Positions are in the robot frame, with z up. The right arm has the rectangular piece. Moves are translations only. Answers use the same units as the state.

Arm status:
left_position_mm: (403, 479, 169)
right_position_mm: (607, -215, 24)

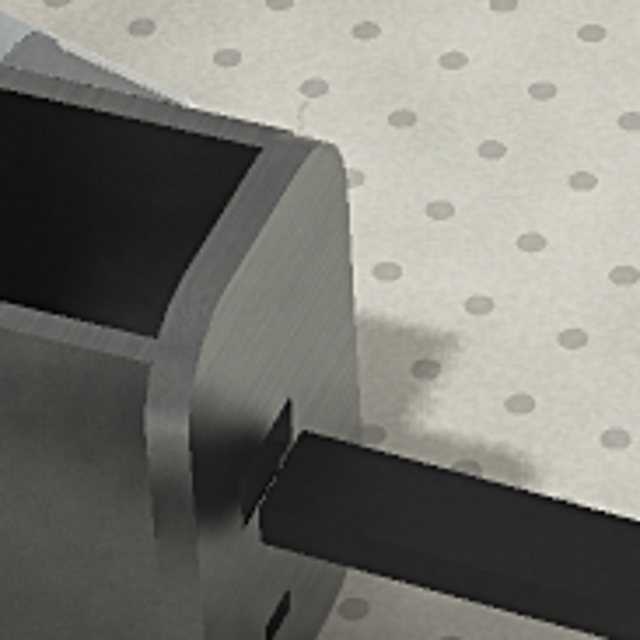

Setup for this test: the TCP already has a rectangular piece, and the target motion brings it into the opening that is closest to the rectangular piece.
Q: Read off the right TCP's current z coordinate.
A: 24 mm

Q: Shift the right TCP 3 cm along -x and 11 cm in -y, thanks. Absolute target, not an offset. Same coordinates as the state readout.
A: (577, -325, 24)
